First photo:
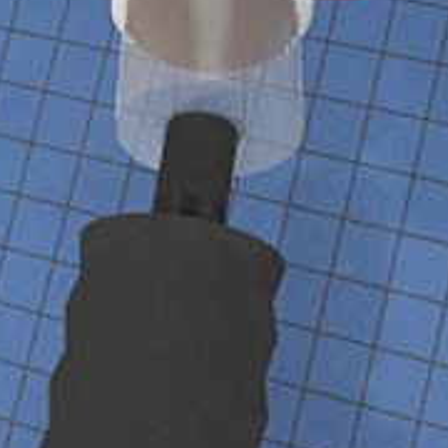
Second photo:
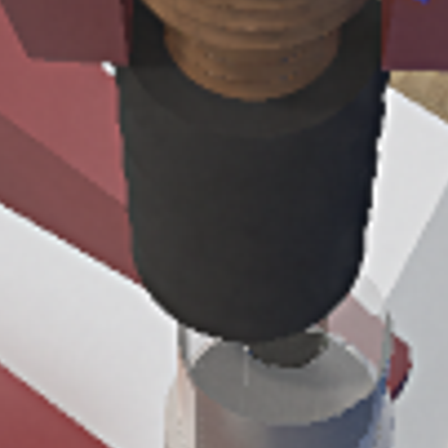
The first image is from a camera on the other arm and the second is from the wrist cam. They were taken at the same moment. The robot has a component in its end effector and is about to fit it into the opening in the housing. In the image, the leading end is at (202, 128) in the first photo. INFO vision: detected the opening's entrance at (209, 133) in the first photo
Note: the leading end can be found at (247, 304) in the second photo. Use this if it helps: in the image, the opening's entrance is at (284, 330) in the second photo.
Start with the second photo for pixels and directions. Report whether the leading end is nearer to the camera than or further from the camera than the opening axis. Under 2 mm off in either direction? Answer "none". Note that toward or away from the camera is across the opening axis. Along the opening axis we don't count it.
none

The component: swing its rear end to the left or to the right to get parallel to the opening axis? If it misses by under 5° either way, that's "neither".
neither

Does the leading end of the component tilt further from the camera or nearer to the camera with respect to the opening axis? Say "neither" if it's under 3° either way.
Further

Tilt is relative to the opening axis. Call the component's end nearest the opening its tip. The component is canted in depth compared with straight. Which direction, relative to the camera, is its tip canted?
Away from the camera
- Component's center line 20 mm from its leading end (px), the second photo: (249, 206)
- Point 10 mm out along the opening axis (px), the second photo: (288, 271)
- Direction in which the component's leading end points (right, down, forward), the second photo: [-0.02, 0.45, 0.90]
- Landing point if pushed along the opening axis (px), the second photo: (246, 314)
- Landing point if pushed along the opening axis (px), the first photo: (203, 114)

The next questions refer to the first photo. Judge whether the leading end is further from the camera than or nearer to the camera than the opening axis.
Nearer

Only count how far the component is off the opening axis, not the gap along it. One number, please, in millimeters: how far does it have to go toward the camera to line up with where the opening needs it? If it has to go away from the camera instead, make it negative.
-4.1 mm
